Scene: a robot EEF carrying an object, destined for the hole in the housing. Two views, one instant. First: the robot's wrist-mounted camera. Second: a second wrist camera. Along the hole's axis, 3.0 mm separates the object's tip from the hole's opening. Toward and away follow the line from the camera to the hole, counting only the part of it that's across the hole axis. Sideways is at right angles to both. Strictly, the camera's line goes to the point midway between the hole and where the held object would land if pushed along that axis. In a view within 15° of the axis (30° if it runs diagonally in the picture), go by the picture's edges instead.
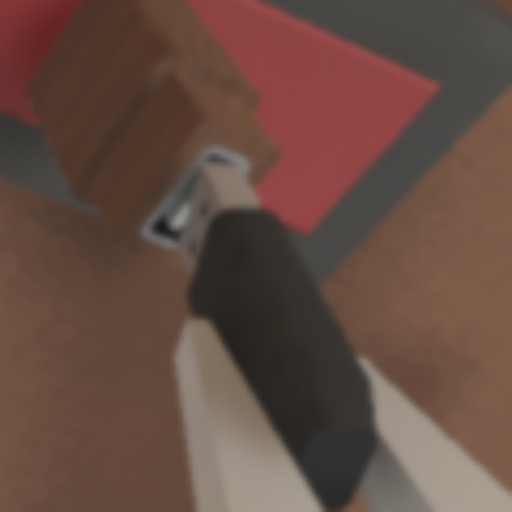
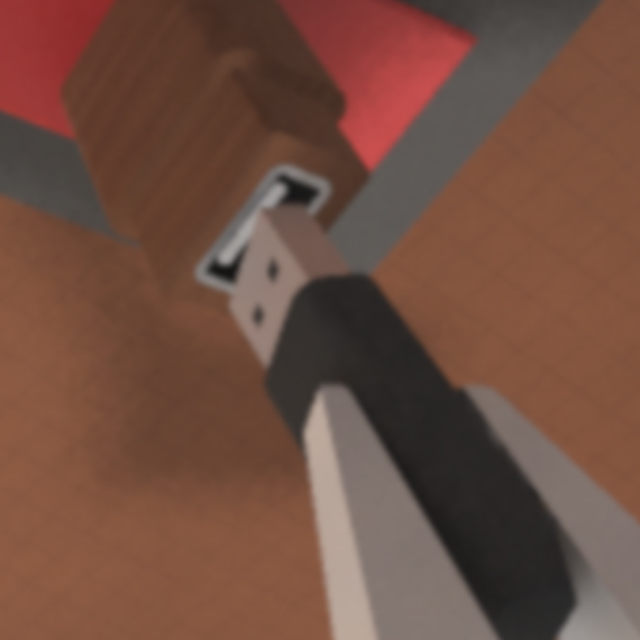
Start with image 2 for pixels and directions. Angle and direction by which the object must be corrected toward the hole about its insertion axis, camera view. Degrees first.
23° clockwise
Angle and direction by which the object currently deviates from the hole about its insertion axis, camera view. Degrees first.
23° counterclockwise
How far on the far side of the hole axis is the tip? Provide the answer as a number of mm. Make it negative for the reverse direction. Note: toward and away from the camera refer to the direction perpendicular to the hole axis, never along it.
+0.5
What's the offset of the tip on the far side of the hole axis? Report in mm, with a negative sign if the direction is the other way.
+0.5
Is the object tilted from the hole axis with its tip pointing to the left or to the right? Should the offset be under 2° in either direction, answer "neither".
left
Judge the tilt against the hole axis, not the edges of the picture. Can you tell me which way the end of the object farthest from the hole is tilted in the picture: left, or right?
Right
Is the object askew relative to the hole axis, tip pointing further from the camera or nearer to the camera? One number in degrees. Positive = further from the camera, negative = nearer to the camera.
-6
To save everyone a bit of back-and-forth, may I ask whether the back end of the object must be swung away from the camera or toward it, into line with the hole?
Toward
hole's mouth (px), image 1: [194, 199]
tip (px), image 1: [207, 206]
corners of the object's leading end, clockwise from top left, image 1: [200, 161], [239, 163], [213, 249], [176, 247]
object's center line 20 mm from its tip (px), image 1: [250, 298]
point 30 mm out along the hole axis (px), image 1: [287, 354]
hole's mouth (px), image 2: [261, 232]
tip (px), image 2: [264, 256]
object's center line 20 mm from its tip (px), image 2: [355, 392]
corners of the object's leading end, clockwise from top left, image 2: [258, 205], [304, 202], [271, 303], [227, 306]
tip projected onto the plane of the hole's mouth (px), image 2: [255, 239]
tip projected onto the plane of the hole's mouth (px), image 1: [198, 193]
